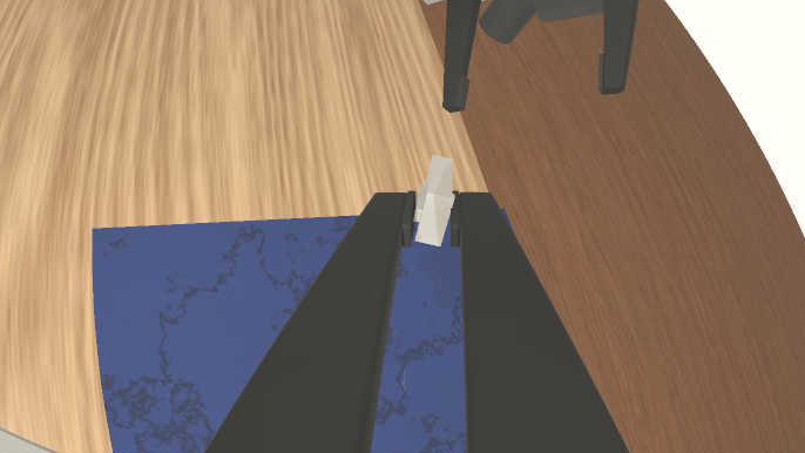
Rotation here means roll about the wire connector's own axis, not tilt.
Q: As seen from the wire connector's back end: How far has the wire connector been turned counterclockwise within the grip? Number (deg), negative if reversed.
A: -15
